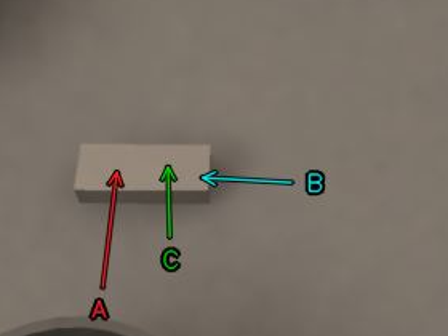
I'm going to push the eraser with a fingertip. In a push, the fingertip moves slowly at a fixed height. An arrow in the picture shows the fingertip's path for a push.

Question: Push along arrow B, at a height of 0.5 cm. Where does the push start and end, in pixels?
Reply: From (291, 182) to (202, 177)

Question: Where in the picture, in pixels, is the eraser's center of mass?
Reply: (145, 173)

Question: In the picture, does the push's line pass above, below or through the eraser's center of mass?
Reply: Through it

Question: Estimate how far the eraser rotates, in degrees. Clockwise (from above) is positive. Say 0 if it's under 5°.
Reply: 0
